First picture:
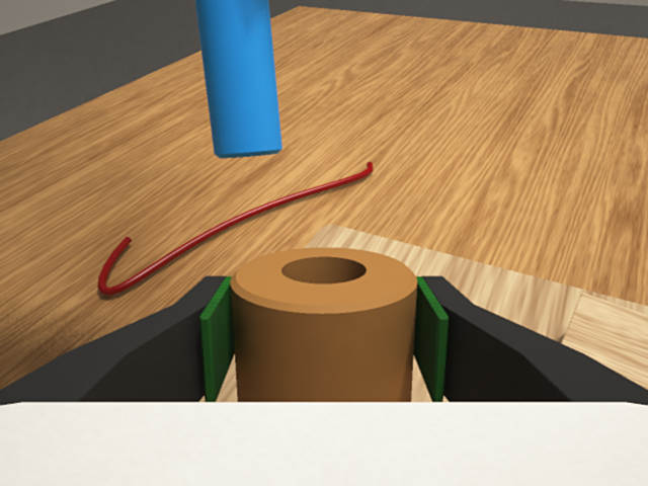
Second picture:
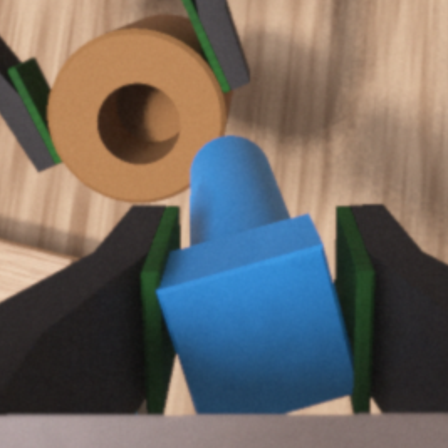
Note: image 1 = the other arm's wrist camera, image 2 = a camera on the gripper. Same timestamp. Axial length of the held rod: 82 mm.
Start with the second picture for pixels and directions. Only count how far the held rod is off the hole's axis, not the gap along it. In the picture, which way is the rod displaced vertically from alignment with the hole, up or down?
Down

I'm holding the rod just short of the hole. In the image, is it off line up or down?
down

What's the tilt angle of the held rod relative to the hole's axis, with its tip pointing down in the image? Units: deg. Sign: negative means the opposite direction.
-0.6

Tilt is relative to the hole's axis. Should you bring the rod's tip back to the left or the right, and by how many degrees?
The right, 4.7°

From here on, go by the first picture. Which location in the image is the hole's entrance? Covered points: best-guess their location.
[323, 269]

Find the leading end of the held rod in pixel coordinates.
[249, 155]

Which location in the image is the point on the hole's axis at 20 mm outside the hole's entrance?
[323, 189]

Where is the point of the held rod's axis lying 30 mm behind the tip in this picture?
[236, 35]

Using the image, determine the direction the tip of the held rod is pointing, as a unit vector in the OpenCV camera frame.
[0.07, 0.97, 0.22]

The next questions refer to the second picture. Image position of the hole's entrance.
[138, 124]

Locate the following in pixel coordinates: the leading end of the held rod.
[230, 173]

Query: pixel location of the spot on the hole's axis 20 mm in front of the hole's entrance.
[126, 140]

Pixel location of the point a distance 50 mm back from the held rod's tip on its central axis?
[245, 252]

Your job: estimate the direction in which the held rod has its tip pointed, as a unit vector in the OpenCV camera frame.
[-0.09, -0.22, 0.97]

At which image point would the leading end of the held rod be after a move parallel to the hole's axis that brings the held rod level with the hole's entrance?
[233, 147]

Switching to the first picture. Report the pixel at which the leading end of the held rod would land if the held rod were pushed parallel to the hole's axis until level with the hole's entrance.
[253, 252]

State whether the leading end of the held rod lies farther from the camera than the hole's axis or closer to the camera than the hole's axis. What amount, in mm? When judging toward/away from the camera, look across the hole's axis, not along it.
Farther, 16.8 mm
